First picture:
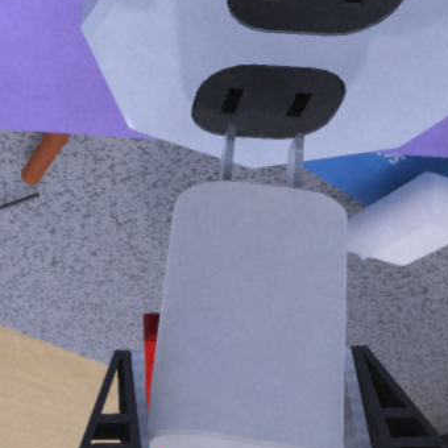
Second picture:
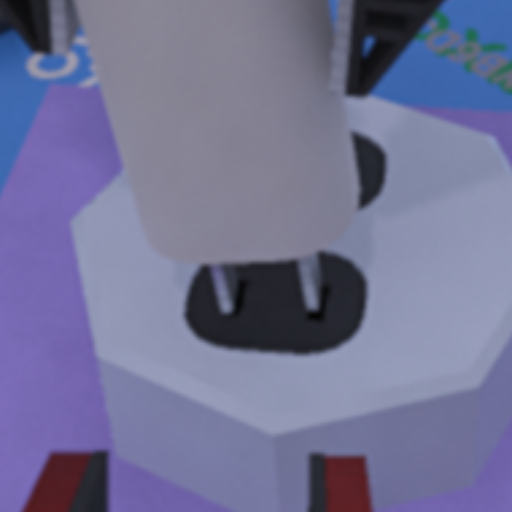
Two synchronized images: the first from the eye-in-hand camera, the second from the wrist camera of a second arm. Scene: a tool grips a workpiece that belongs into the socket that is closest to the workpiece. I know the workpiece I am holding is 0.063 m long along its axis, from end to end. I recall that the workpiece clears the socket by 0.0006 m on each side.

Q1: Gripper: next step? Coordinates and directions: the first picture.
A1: Swing the workpiece's tail end 6° to the right, pivoting on its tip. Twist it 3° clockwise, as seen from its tail end. Move the workpiece 1.0 mm to the right and 4.0 mm toward the viewer. Then slide it straight in.

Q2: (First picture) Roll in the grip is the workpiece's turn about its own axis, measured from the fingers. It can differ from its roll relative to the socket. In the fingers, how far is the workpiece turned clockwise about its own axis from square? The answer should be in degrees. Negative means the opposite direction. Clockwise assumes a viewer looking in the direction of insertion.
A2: -3
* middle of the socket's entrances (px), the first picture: x=266, y=104
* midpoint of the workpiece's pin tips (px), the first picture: x=262, y=136
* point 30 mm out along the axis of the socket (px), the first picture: x=274, y=243
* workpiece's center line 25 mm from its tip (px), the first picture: x=254, y=250
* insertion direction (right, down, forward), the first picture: [0.08, -0.91, 0.41]
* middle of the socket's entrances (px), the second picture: x=276, y=298
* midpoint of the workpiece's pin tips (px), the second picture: x=272, y=296
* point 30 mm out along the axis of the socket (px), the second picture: x=266, y=148
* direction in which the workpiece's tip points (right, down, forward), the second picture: [0.12, 0.76, 0.64]
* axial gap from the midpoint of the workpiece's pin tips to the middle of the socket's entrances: 4.7 mm
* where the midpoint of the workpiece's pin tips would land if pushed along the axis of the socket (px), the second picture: x=274, y=317
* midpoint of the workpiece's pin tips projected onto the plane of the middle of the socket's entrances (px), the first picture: x=261, y=117

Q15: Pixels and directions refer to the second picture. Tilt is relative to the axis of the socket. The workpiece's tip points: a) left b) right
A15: b

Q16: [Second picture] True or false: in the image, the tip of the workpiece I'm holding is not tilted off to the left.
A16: True
